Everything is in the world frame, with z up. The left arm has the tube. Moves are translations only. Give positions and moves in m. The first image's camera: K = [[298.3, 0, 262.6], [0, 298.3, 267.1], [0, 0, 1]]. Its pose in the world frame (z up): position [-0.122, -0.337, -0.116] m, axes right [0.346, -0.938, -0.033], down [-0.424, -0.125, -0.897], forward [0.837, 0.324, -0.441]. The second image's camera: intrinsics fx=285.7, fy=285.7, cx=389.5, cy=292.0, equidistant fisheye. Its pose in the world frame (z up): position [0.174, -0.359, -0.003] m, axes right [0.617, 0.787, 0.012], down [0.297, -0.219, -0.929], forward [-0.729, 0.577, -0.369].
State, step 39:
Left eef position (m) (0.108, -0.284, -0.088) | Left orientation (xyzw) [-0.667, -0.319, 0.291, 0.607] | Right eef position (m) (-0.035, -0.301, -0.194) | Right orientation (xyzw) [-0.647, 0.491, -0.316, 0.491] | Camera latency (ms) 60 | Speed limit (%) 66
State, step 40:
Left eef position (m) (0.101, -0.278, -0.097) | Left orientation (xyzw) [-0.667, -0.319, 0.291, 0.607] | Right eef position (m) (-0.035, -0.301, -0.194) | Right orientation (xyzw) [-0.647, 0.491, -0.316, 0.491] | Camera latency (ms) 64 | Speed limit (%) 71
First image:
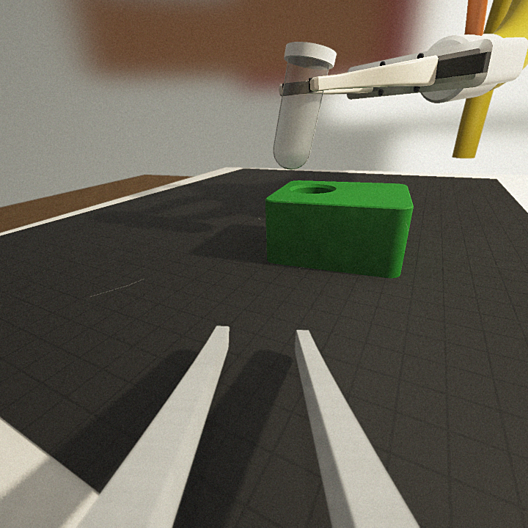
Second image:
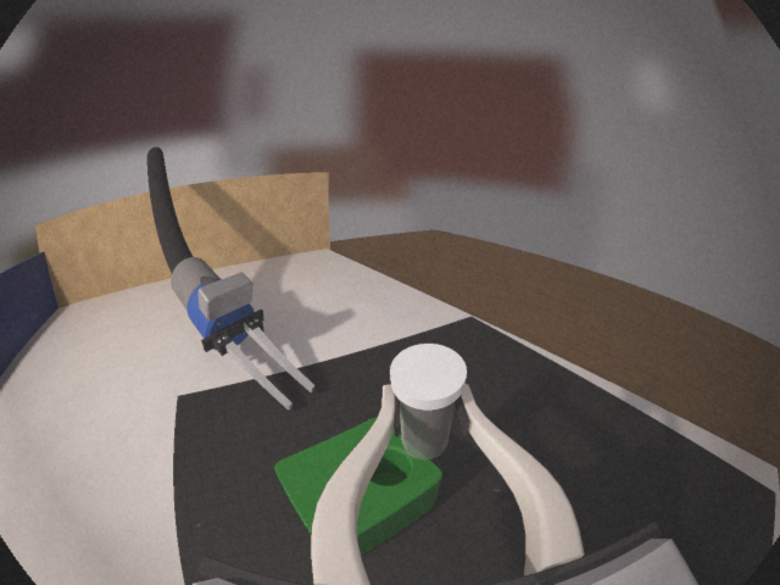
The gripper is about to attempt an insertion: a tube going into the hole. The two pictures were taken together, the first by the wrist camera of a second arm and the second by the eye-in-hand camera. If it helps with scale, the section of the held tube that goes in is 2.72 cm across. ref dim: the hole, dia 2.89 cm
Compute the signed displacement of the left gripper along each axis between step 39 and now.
(-0.007, 0.006, -0.009)
